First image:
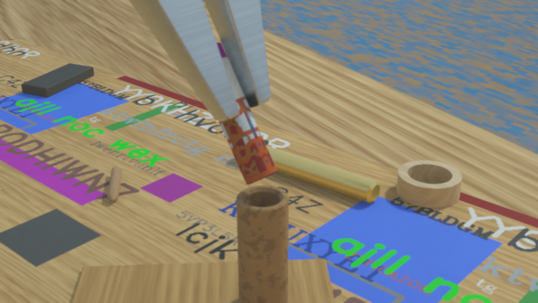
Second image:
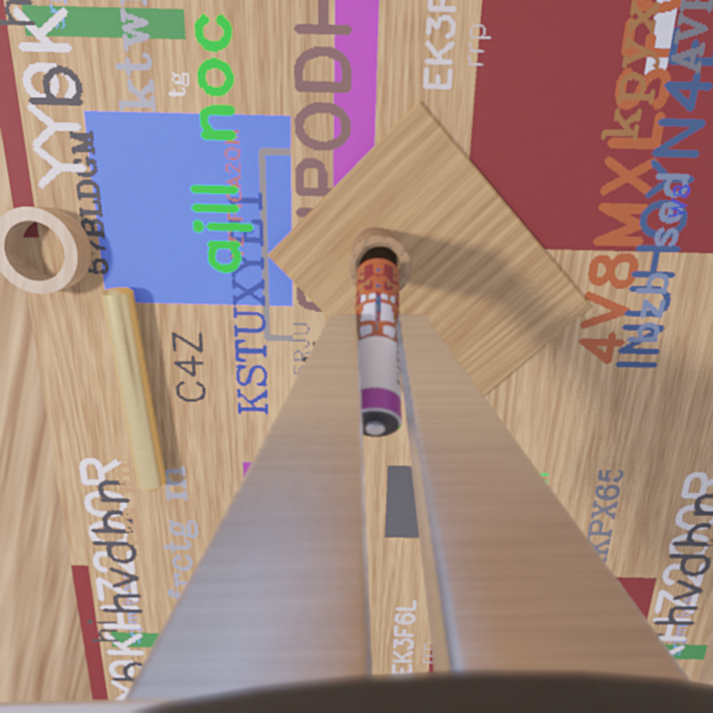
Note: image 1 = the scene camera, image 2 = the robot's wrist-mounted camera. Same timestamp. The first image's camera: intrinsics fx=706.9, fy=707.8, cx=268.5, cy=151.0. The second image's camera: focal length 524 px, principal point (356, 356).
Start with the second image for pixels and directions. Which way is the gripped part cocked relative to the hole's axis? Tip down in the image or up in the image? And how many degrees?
Up, 34 deg
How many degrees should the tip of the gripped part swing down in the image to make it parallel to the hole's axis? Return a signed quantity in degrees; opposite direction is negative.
34
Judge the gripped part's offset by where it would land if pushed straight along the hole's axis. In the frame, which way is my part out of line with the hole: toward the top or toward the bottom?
bottom
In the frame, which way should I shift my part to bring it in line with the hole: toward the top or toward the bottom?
top
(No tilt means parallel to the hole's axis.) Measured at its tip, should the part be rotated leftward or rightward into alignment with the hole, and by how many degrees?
Leftward, 2°
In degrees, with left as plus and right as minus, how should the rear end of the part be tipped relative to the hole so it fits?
-2°
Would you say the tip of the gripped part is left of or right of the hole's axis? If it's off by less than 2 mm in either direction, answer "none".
none
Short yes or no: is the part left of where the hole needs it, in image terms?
Yes
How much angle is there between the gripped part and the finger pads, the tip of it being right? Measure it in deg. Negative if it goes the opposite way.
3
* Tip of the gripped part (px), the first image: (262, 178)
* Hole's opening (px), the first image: (262, 196)
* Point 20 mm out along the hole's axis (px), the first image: (262, 138)
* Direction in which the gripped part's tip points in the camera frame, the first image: [0.40, 0.92, 0.00]
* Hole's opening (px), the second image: (380, 267)
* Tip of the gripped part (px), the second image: (377, 273)
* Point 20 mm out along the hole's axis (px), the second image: (383, 279)
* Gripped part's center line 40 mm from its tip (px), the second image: (375, 407)
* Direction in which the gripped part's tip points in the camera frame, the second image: [0.04, -0.77, 0.63]
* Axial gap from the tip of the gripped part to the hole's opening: 5.9 mm
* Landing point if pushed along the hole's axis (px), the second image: (377, 270)
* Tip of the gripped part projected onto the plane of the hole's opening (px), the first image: (262, 195)
